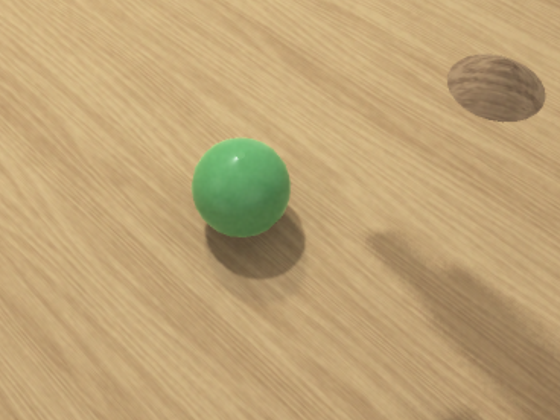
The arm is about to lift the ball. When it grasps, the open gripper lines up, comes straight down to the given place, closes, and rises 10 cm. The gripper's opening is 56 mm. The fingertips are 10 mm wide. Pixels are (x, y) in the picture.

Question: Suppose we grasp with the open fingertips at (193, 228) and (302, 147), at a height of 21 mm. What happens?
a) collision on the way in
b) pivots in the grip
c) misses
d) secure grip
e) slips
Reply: d
